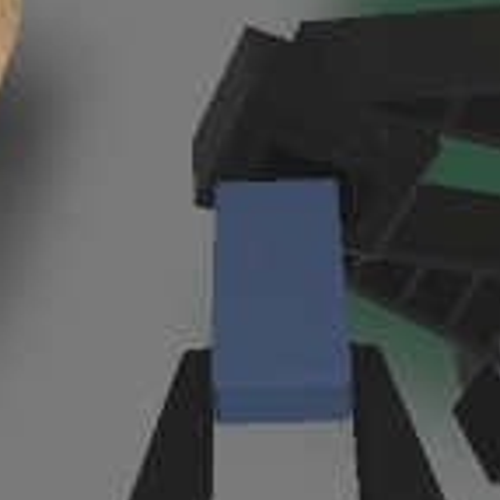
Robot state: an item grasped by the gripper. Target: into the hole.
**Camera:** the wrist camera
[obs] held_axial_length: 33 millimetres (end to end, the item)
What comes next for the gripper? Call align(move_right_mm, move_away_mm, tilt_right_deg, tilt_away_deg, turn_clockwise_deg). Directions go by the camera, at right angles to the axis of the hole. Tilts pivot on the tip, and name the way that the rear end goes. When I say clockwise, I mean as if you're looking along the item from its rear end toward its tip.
align(5.1, 1.6, 4, -6, 26)
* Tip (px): [276, 199]
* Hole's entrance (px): [314, 189]
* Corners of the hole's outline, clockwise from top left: [271, 145], [383, 181], [354, 230], [245, 196]
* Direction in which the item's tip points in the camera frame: [0.00, -0.68, 0.73]
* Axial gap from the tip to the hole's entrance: 3 mm
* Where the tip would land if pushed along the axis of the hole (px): [274, 185]
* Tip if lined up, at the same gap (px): [316, 203]
